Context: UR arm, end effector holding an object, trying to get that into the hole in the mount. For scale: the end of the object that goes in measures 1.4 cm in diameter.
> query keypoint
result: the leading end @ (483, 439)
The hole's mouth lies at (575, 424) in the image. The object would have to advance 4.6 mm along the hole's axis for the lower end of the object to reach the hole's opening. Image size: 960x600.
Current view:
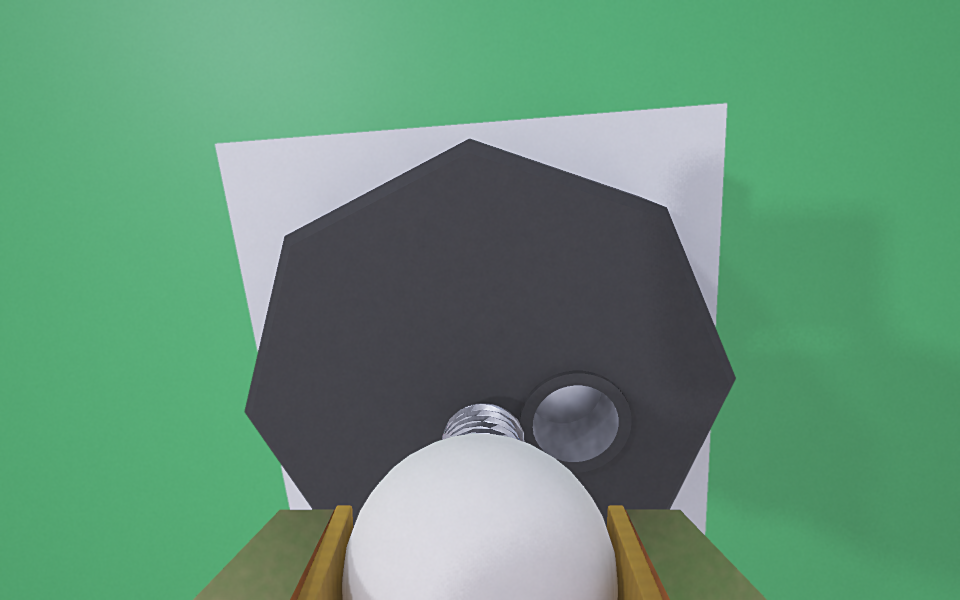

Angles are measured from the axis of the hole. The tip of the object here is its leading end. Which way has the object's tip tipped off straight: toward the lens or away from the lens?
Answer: Away from the lens, by 4.1°.

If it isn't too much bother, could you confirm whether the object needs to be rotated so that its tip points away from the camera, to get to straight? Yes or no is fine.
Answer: No

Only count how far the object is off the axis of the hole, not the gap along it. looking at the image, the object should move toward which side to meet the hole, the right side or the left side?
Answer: the right side

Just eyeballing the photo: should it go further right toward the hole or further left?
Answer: It should go further right.

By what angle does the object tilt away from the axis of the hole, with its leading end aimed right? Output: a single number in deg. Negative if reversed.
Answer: 0.2
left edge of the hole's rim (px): (533, 431)
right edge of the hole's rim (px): (618, 418)
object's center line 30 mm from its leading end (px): (480, 561)
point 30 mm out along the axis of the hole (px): (615, 546)
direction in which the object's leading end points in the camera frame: [0.02, -0.22, 0.97]
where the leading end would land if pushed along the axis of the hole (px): (482, 425)
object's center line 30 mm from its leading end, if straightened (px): (484, 576)
